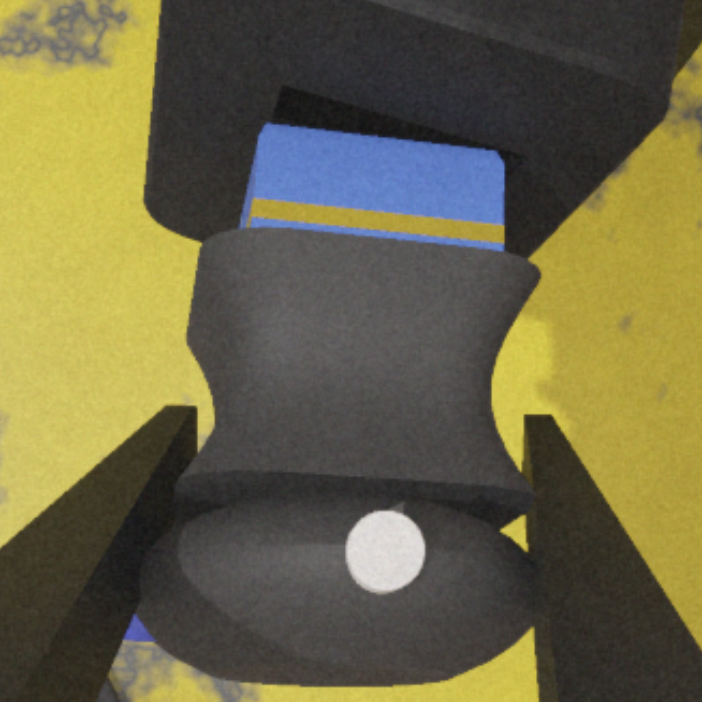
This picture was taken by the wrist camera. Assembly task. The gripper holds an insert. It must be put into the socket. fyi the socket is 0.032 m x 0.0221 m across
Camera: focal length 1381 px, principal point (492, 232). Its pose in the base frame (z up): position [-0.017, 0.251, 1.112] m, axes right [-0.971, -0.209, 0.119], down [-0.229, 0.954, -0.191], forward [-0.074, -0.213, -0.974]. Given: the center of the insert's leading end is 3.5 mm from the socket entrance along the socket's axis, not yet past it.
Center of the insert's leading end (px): (356, 202)

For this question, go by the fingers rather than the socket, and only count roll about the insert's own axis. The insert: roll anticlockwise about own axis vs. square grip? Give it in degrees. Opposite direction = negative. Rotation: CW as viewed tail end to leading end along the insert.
-12

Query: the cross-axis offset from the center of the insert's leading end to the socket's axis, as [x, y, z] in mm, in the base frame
[-1.0, 0.5, -3.1]
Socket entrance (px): (372, 183)
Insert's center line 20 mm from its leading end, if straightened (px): (306, 405)

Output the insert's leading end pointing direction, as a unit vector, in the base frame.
[0.17, -0.97, -0.18]
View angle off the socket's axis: 68°
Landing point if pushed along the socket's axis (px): (364, 169)

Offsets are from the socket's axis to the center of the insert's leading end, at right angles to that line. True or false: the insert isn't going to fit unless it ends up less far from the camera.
False

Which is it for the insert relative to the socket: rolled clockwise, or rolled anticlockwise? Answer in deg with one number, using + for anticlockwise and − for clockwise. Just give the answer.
1

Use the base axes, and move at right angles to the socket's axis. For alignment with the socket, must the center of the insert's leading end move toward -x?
Yes

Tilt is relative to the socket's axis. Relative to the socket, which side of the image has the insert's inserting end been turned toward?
Left

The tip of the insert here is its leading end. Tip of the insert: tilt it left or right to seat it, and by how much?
Right by 10°

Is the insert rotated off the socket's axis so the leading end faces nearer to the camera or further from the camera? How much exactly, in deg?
Further, 2°

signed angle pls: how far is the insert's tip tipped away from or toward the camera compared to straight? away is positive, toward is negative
+2°
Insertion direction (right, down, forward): [0.19, -0.91, 0.36]
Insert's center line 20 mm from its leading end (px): (344, 409)
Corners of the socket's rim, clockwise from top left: (282, 84), (526, 156), (443, 261), (245, 207)

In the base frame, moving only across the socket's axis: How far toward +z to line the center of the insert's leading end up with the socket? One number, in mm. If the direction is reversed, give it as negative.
-3.1
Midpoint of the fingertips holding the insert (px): (360, 439)
